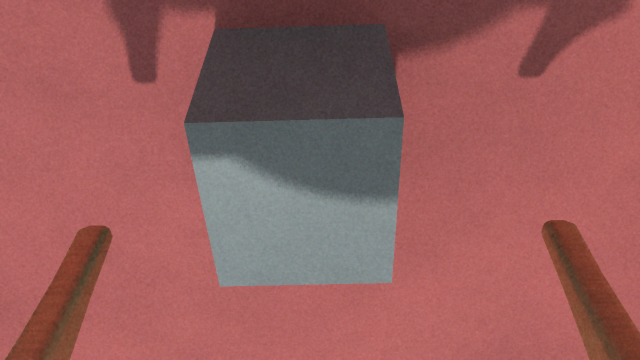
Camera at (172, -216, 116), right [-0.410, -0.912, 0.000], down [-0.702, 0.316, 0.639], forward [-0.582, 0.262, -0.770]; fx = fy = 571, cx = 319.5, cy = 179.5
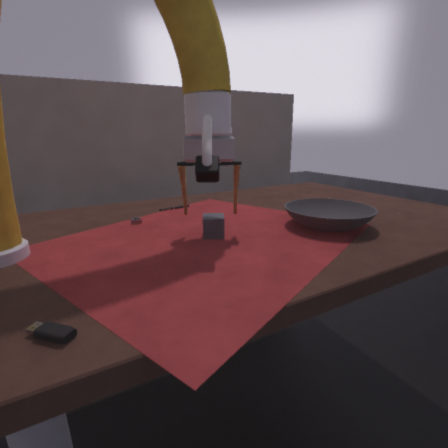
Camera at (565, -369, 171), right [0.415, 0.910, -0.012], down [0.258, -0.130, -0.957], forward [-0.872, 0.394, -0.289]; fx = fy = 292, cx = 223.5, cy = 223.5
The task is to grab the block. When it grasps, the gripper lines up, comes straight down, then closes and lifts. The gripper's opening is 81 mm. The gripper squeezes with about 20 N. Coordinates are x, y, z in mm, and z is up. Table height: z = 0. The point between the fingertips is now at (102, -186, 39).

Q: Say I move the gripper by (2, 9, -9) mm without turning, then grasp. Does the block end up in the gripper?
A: Yes.

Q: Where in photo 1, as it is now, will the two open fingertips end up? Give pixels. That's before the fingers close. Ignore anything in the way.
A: (79, 207) and (481, 202)

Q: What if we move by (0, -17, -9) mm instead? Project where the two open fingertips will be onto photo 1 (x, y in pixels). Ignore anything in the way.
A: (196, 174) and (617, 169)

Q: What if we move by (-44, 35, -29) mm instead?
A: (136, 294) and (417, 291)
